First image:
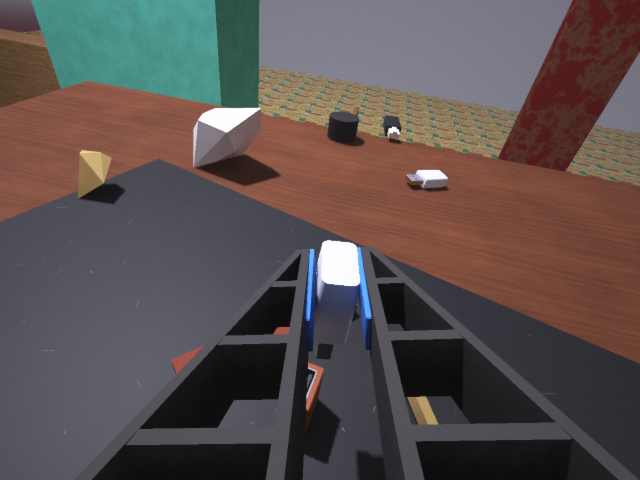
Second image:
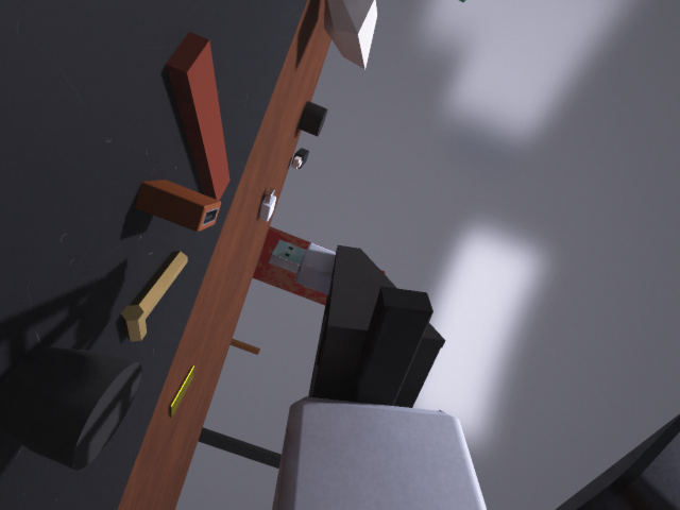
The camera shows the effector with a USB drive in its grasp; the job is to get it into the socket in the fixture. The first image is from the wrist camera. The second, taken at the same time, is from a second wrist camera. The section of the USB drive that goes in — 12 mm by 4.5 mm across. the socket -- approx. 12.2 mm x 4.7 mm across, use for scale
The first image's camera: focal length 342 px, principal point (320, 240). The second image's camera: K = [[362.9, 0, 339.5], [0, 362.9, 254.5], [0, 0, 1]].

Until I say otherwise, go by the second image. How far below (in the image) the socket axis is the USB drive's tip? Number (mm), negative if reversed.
3.6

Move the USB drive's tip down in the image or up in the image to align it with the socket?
up

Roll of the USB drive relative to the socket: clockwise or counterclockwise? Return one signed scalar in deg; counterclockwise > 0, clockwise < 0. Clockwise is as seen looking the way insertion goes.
18

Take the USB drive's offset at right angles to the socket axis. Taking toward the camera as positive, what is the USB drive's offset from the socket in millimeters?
-1.2 mm

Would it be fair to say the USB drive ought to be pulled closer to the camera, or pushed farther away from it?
pulled
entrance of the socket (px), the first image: (304, 383)
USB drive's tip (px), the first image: (323, 342)
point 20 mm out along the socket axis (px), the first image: (309, 352)
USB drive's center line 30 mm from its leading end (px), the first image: (337, 276)
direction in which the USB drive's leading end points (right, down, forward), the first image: [-0.12, 0.78, 0.62]
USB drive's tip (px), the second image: (274, 250)
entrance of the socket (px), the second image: (210, 216)
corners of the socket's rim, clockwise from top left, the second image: (206, 212), (217, 208), (214, 219), (202, 224)
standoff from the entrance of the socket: 27.5 mm
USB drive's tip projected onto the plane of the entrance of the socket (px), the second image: (207, 225)
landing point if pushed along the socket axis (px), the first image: (314, 386)
